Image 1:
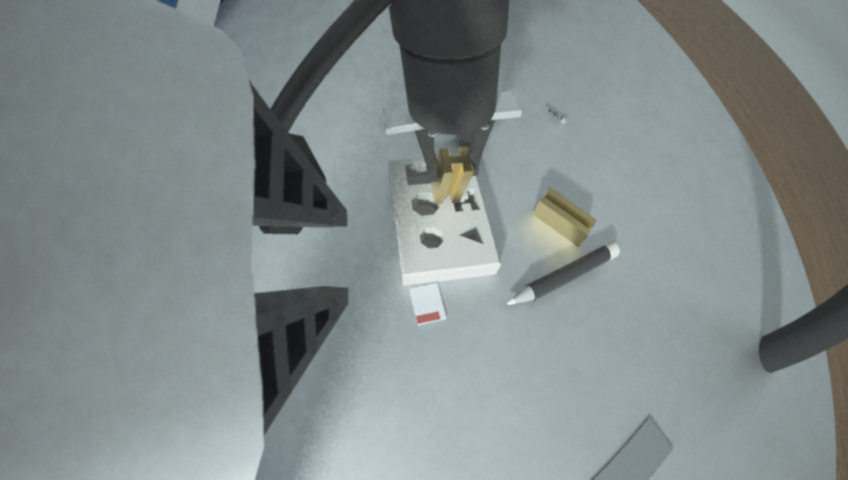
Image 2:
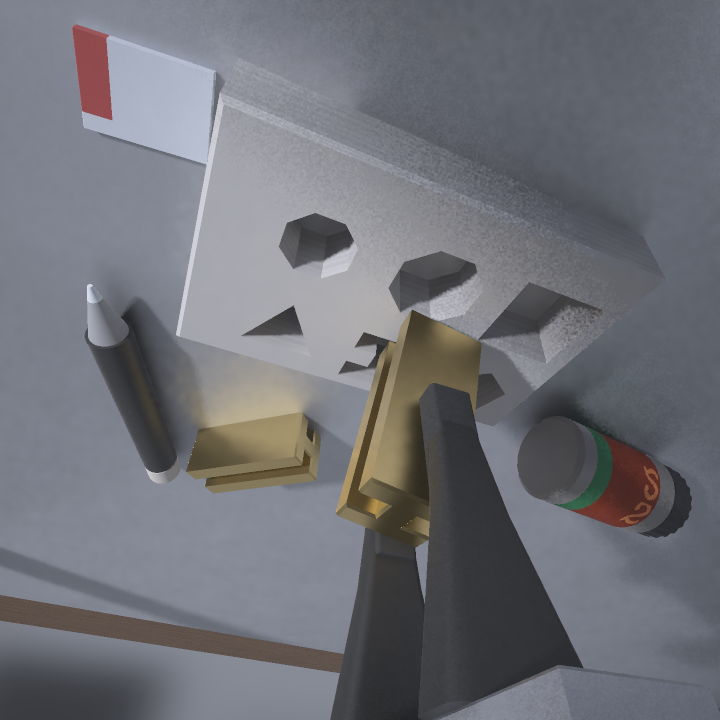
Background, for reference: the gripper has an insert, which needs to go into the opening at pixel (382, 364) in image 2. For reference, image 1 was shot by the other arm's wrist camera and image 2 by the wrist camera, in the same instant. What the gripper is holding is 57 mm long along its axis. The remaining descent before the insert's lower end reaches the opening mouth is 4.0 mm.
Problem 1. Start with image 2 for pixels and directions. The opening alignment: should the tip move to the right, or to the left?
left
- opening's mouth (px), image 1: [465, 200]
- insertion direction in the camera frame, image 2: [0.05, -0.76, 0.64]

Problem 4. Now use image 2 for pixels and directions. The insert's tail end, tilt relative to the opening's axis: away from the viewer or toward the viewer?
toward

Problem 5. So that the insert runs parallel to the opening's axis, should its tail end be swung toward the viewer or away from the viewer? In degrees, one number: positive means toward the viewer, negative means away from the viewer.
-3.2
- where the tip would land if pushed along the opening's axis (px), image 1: [444, 194]

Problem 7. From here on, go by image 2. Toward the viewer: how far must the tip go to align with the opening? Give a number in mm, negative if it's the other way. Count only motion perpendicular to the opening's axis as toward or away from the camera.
-12.6

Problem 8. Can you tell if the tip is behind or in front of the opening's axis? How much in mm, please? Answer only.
12.6 mm in front
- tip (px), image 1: [445, 192]
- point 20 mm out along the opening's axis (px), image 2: [381, 413]
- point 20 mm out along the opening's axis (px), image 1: [468, 187]
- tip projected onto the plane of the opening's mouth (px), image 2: [428, 338]
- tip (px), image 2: [428, 347]
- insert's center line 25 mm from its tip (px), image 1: [449, 179]

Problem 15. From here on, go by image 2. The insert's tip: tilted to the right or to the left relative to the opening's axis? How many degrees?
10.0 deg right

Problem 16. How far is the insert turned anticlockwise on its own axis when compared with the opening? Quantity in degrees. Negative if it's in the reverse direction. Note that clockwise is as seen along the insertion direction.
0.0

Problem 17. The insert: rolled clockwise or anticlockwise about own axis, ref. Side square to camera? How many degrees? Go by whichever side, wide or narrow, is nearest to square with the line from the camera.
20.7 deg clockwise
